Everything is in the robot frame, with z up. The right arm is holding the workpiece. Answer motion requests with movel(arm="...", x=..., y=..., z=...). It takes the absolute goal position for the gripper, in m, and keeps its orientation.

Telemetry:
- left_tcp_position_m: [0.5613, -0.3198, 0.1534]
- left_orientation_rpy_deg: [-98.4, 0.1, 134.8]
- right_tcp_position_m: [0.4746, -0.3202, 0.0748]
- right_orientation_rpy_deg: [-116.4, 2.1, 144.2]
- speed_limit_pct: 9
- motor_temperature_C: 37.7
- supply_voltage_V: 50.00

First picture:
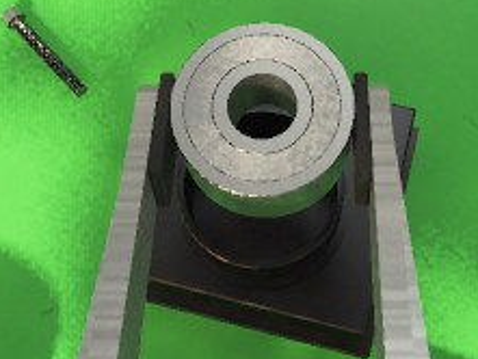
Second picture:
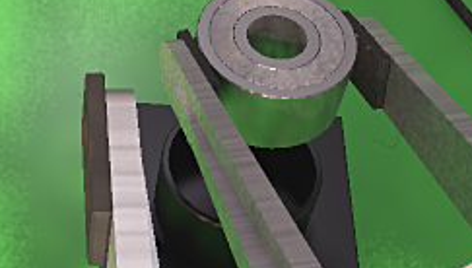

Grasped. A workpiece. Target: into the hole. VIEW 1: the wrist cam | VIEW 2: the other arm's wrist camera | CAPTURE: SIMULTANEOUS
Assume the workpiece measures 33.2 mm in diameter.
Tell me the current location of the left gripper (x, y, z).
[0.5613, -0.3198, 0.1534]
